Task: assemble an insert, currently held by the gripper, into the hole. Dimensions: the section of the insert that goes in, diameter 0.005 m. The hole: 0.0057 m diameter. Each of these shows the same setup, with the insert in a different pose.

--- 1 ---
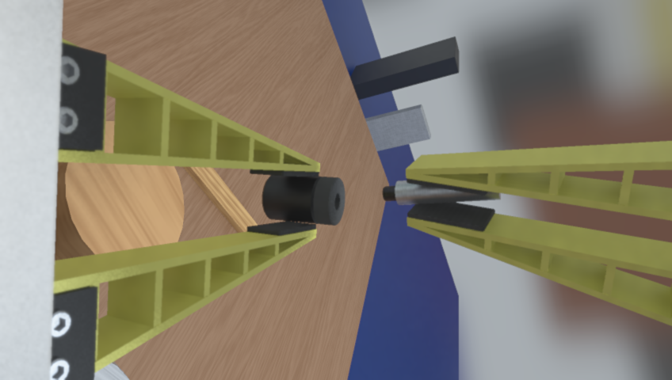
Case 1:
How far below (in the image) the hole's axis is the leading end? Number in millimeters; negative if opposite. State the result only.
-3.8
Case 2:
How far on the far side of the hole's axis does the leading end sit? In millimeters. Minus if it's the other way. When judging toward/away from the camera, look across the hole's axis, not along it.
-2.1
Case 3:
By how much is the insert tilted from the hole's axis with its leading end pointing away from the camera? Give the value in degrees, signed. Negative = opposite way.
4.0
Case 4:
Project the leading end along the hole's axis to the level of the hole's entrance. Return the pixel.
[336, 190]

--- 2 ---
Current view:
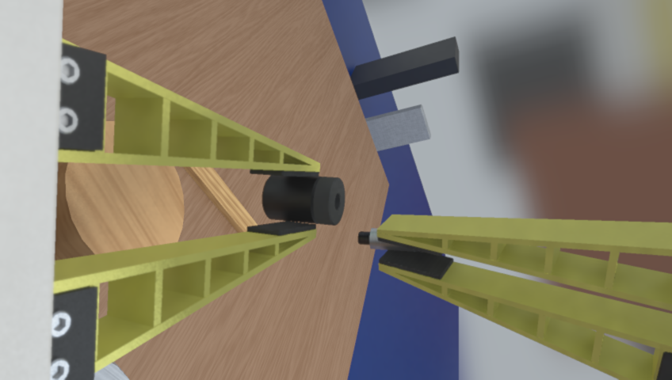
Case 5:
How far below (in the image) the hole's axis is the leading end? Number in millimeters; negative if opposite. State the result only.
12.2
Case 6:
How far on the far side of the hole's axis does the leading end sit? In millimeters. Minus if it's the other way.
19.0
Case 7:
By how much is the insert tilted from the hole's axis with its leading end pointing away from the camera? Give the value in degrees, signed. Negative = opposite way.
-4.9
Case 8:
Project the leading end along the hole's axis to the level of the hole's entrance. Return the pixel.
[350, 236]

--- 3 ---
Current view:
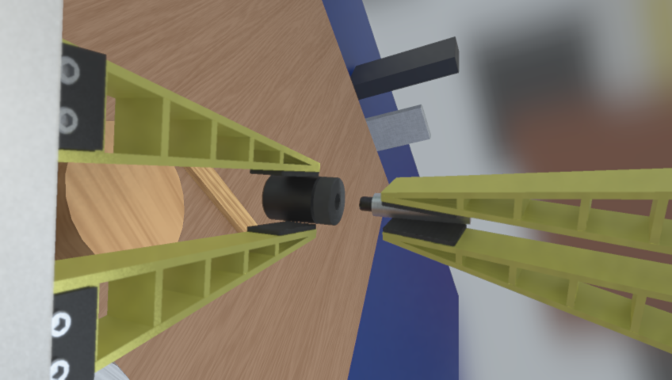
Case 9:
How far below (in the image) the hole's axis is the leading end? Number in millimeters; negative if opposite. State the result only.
0.0
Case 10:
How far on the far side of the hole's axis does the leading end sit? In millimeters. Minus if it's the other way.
0.0
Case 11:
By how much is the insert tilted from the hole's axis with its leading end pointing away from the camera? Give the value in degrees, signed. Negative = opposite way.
0.0
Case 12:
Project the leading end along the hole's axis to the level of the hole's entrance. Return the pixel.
[337, 201]

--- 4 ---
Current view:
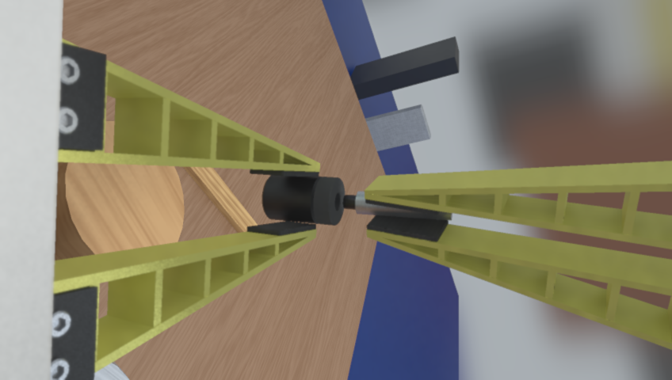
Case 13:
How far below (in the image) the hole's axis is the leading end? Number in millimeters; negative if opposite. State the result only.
-0.2
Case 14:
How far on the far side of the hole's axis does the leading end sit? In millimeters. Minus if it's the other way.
0.3
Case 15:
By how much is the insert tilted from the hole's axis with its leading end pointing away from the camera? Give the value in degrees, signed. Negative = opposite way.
-2.7
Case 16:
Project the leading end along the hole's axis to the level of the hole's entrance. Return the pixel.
[338, 201]

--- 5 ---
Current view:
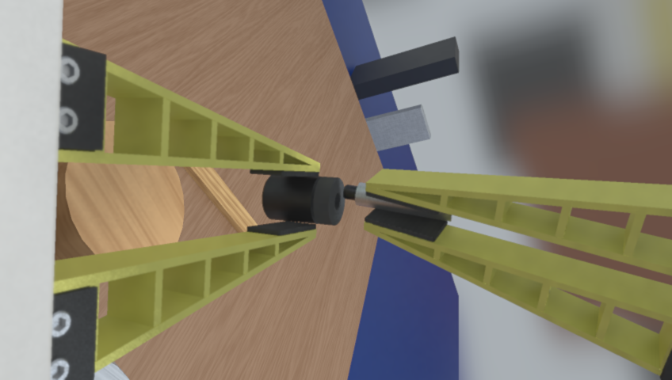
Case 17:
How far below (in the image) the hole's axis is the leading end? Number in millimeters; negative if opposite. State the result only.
-3.6
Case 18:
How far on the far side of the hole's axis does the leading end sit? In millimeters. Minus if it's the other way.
-2.0
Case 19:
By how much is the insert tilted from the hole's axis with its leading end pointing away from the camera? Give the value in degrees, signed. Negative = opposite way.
-2.5
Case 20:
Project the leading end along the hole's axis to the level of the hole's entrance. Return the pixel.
[336, 190]
